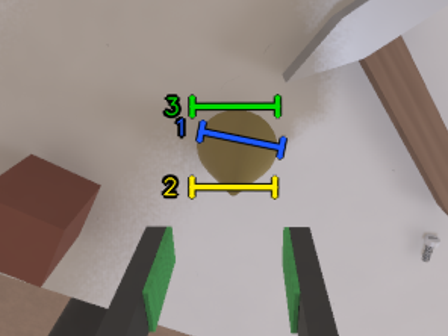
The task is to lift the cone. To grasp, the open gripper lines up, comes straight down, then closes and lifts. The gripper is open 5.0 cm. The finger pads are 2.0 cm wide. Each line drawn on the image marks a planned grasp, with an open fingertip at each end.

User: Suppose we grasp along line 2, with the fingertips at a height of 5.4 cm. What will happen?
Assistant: It's held firmly, and lifts cleanly.
